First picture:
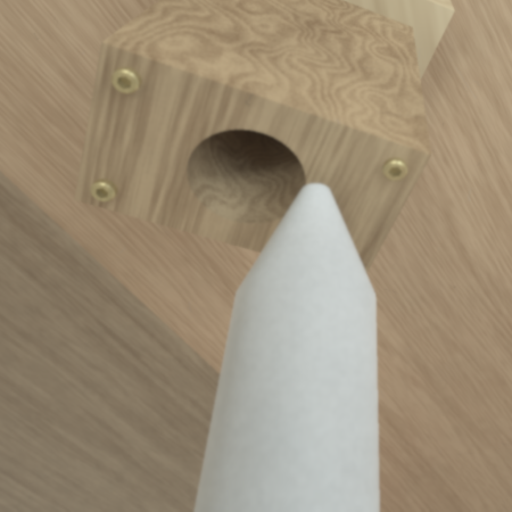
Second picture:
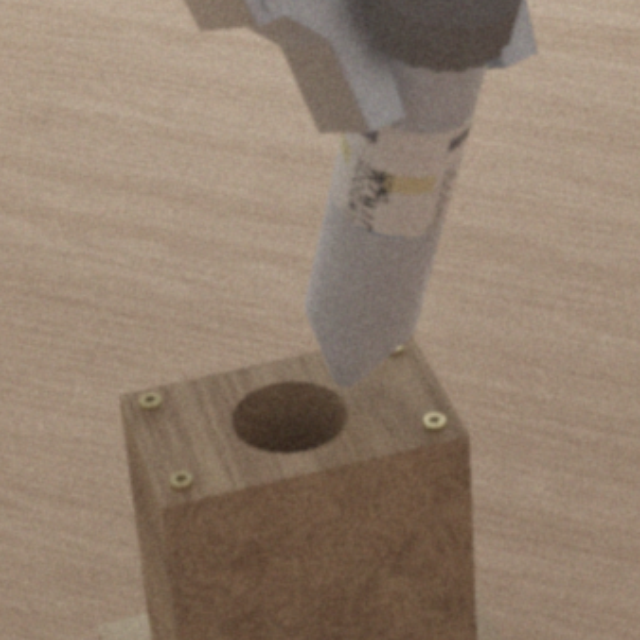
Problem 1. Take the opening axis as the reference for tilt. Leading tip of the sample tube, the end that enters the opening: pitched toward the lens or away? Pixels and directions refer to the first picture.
Toward the lens
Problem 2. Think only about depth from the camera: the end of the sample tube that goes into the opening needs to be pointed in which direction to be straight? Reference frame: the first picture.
Away from the camera
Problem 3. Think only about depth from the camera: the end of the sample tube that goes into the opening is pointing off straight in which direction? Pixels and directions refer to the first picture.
Toward the camera
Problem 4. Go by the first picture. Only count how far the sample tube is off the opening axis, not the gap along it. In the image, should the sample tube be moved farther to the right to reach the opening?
No
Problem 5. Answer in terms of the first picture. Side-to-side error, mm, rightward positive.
13.8 mm
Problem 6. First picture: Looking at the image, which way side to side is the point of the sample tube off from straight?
Left
